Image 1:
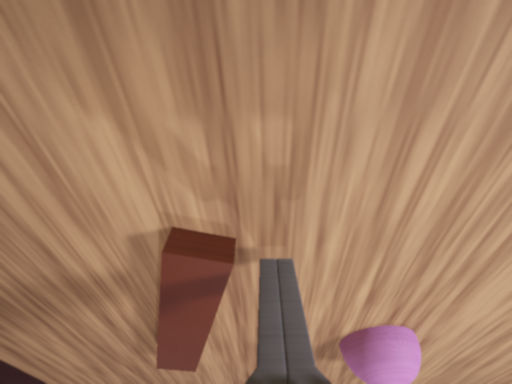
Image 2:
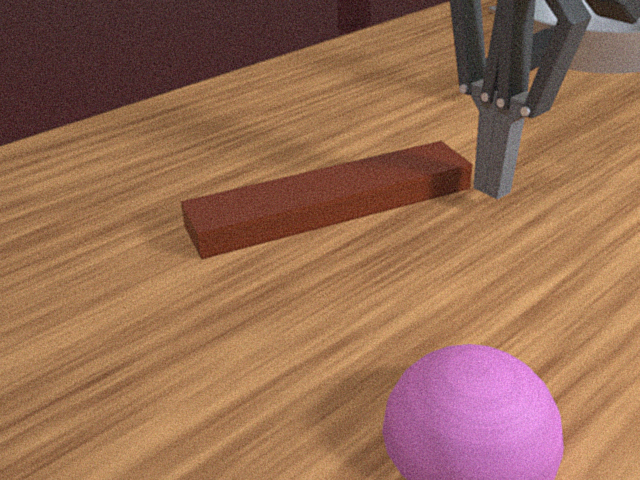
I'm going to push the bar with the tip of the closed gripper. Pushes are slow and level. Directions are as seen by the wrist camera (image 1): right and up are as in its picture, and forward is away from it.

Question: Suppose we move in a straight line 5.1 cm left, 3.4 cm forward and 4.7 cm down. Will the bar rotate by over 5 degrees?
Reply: Yes.

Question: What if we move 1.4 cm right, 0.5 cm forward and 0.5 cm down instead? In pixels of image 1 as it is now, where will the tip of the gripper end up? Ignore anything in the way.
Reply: (299, 271)

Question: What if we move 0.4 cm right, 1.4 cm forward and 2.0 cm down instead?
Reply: (281, 291)

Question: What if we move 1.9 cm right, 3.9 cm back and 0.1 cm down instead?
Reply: (334, 302)
